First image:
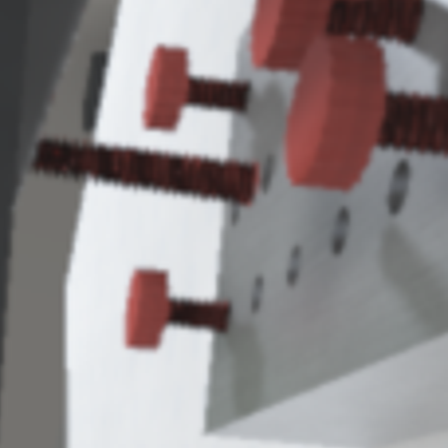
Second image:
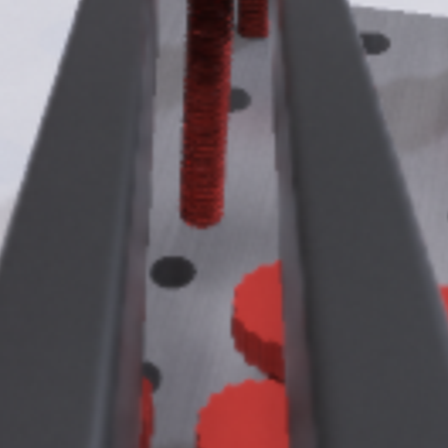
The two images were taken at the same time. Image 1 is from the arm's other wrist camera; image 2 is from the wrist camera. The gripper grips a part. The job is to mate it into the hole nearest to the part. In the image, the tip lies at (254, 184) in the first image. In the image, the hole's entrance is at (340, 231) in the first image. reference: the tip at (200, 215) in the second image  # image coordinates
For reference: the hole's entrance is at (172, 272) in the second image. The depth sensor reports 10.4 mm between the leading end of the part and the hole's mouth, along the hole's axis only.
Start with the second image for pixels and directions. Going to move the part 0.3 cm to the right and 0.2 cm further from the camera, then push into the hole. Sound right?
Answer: No. That move goes the wrong way. Tilt the part's back end 2° to the left, pivoting on its tip. Shift the part 0.3 cm to the left and 0.2 cm further from the camera. Then guide it straight in.
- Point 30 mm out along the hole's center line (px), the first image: (70, 203)
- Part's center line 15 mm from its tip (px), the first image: (117, 166)
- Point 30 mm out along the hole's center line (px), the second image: (169, 58)
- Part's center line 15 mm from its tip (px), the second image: (206, 105)
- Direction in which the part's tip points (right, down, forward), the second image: [-0.04, 0.86, 0.51]
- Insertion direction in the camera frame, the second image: [0.00, 0.86, 0.52]
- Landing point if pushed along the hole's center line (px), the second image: (201, 285)
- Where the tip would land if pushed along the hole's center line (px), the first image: (347, 194)
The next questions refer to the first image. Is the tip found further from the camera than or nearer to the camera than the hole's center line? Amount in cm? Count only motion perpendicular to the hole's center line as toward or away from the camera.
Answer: 0.0 cm
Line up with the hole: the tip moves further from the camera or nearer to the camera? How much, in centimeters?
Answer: 0.0 cm
